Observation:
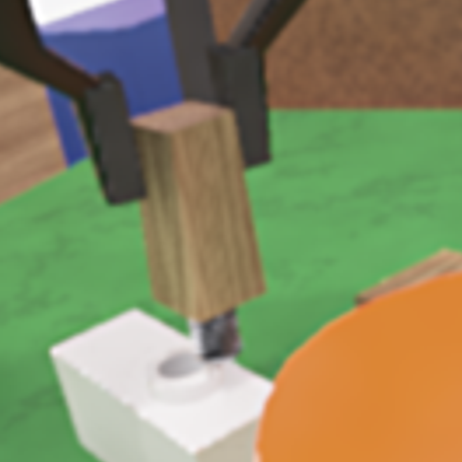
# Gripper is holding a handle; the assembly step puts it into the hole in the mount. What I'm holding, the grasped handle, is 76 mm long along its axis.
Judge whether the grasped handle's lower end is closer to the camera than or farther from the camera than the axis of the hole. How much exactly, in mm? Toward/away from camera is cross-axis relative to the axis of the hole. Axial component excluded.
Can't tell exactly from this view: probably between 5.0 mm closer and 5.0 mm farther. I'd look again from closer, or from another side.

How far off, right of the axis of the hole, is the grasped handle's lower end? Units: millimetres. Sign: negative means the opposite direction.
12.2

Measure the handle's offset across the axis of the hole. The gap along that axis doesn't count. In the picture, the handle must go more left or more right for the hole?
More left

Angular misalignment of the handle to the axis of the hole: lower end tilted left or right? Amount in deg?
2.0° left

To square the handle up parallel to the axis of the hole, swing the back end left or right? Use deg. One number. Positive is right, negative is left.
-2.0
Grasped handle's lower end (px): (219,353)
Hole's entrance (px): (182,365)
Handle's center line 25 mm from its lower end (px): (207,282)
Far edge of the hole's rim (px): (180,352)
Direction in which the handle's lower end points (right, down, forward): [0.13, 0.85, 0.51]
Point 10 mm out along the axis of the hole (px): (176,338)
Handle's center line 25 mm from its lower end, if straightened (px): (204,283)
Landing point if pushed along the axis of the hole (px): (219,354)
